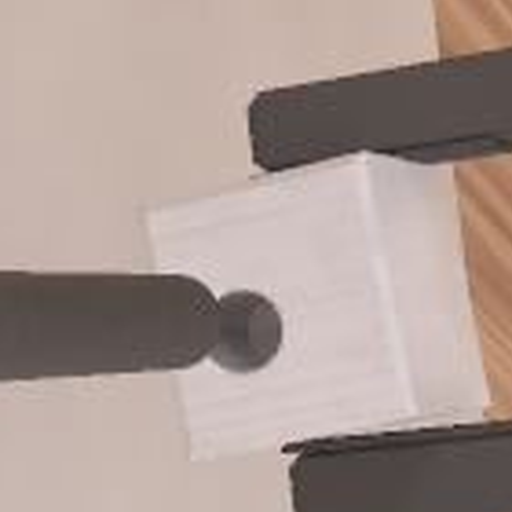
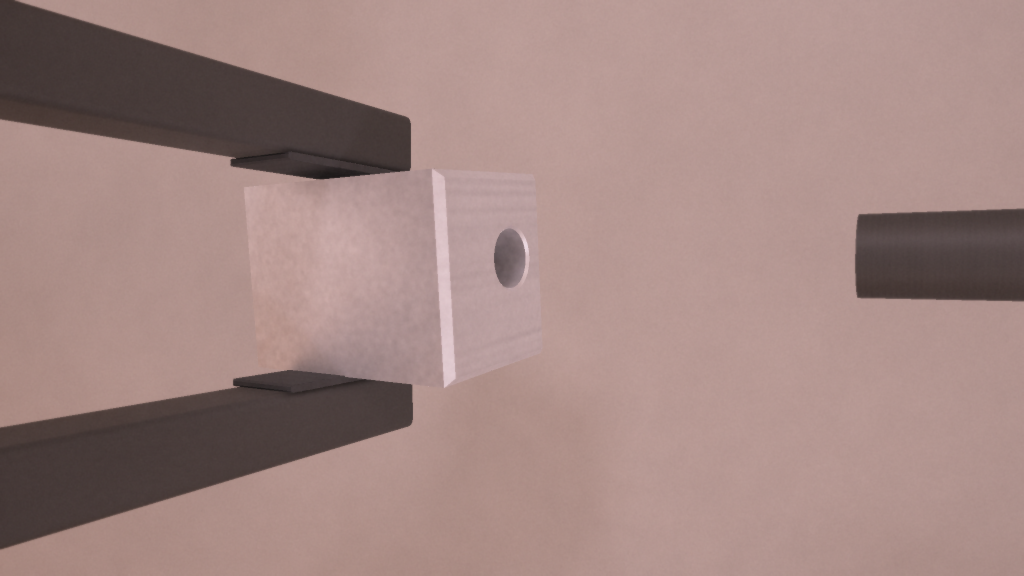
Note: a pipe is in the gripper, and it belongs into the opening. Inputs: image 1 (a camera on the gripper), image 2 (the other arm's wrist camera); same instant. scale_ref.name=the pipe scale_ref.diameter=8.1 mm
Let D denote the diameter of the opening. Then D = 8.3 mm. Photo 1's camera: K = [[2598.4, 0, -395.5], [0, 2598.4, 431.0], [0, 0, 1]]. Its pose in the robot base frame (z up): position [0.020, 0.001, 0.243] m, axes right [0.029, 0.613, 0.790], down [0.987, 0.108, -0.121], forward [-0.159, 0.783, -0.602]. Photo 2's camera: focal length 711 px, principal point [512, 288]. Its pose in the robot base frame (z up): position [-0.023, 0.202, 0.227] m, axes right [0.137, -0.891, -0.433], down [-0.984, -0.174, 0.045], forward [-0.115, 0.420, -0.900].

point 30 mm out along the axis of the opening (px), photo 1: [144, 334]
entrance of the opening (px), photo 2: [512, 258]
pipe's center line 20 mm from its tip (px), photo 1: [84, 324]
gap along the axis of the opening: 44 mm
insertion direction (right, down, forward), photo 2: [-0.84, -0.01, 0.54]
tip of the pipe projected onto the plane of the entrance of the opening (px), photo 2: [481, 260]
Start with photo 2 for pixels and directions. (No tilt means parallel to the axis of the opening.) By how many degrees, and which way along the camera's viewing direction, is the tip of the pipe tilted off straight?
3° toward the camera
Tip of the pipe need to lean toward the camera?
No
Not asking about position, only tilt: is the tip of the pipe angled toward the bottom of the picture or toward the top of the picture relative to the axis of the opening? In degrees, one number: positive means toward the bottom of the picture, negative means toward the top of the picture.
0
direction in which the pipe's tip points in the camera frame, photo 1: [0.54, -0.04, 0.84]
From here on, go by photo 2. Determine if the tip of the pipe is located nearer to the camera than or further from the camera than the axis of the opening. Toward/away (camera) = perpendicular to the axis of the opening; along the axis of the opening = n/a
nearer
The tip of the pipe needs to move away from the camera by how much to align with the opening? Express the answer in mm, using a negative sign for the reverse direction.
7
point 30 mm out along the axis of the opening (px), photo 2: [730, 255]
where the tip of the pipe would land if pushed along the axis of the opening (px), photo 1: [313, 319]
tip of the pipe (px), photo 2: [858, 256]
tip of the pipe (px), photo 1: [175, 322]
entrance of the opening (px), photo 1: [239, 331]
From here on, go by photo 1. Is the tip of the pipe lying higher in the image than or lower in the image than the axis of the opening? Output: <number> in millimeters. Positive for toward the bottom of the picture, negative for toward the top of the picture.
-1
